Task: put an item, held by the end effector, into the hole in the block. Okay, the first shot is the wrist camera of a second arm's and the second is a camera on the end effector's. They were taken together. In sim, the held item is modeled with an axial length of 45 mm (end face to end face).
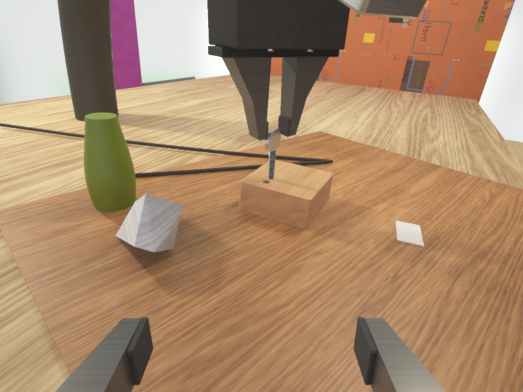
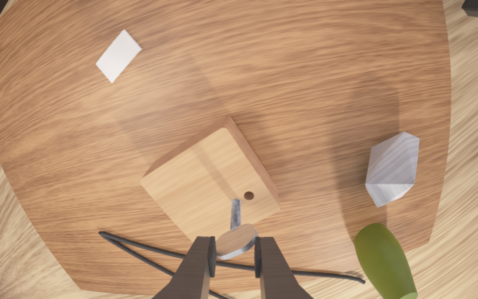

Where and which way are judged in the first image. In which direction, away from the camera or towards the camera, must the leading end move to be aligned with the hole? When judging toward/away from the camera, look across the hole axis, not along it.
towards
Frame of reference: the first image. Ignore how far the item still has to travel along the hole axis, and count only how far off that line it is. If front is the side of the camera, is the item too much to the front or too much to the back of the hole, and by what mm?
Too much to the back, 8.3 mm.
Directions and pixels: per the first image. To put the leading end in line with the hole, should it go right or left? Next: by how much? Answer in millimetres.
left, 3.8 mm
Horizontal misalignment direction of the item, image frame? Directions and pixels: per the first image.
right
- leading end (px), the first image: (271, 178)
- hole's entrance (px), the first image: (266, 181)
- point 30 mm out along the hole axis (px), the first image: (268, 149)
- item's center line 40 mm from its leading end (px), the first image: (273, 134)
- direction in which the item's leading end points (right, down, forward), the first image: [-0.04, 0.89, 0.46]
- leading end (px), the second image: (236, 202)
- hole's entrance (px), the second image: (249, 195)
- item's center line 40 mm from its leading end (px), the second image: (235, 247)
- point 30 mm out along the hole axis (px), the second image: (249, 227)
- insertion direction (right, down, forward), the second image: [0.03, -0.37, 0.93]
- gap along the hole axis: 0.2 mm
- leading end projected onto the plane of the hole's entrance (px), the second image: (236, 202)
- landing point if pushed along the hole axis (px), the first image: (271, 178)
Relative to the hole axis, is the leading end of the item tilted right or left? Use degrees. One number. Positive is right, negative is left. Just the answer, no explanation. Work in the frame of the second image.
-1.4
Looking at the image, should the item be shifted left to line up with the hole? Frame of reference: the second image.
No
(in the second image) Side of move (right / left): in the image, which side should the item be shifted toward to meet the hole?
Right
